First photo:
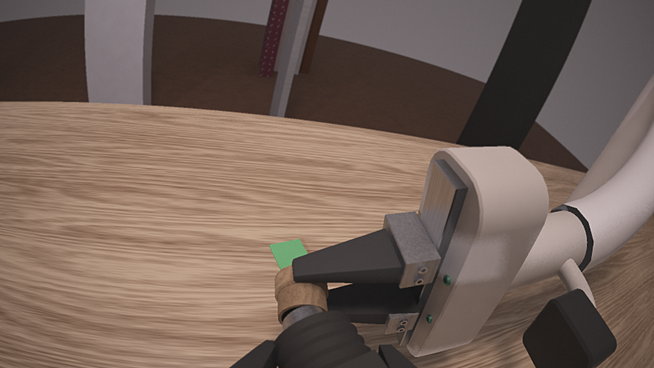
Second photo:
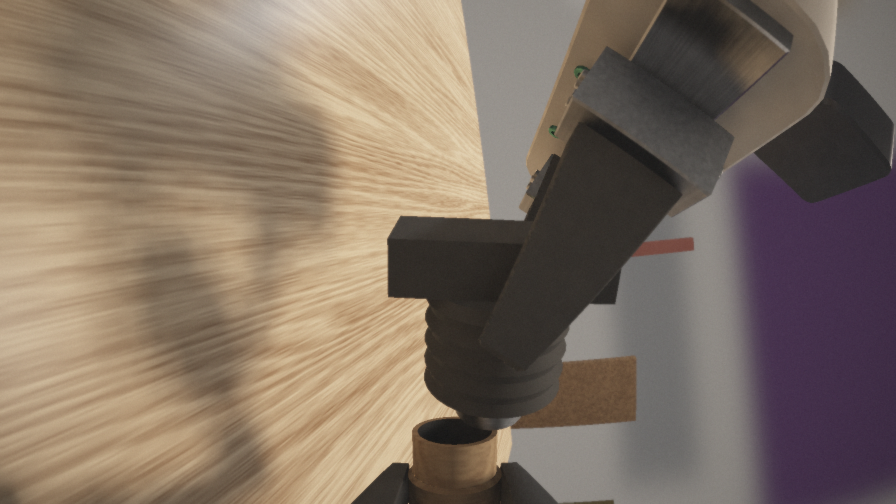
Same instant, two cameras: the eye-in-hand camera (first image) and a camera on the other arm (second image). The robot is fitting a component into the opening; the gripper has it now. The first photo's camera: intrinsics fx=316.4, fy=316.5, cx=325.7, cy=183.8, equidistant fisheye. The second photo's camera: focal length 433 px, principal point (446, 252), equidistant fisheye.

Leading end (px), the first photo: (302, 318)
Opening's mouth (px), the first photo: (303, 318)
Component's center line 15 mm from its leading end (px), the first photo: (316, 345)
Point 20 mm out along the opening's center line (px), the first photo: (306, 356)
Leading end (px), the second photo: (488, 409)
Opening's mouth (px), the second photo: (454, 430)
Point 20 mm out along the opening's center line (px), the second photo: (454, 361)
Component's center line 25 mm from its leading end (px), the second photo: (496, 329)
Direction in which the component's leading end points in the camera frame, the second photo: [-0.03, 0.95, 0.30]
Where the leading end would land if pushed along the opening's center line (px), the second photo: (488, 429)
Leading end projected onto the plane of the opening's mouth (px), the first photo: (301, 307)
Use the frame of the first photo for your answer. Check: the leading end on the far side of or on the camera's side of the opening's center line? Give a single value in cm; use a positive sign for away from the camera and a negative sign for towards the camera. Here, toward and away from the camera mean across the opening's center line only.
-0.92
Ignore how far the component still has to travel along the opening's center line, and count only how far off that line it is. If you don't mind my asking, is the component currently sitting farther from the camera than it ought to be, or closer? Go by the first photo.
closer
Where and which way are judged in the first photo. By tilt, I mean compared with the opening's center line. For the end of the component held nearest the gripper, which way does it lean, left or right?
right
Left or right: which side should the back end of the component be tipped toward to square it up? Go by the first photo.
Left
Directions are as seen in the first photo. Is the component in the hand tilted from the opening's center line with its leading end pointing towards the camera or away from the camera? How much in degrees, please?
3° away
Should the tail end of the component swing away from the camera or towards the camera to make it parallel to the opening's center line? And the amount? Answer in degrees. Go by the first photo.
3° away
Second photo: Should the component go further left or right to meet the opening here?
left
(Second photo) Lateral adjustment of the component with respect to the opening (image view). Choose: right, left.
Left
